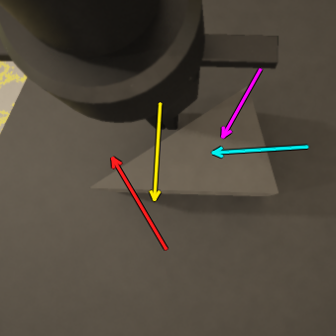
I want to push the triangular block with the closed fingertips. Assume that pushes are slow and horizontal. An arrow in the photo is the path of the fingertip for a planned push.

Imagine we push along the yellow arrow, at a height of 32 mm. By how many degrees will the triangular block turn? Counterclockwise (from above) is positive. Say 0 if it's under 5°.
36
